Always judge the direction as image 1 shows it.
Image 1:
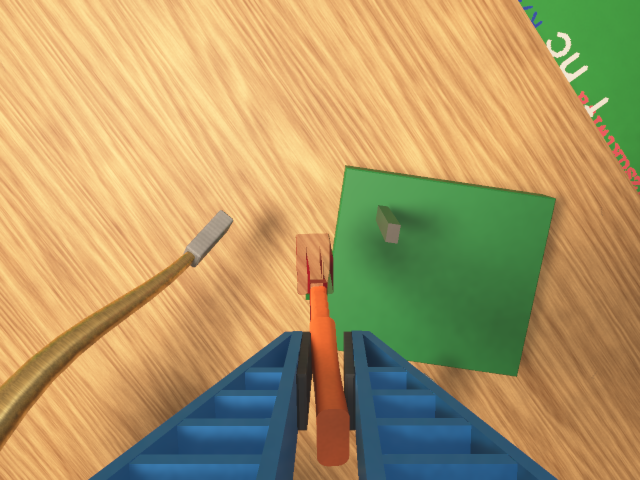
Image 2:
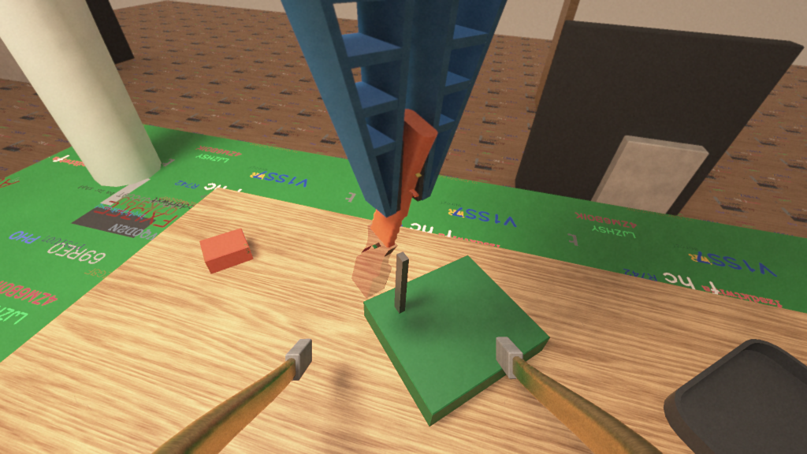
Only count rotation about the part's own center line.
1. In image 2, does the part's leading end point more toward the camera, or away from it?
Away
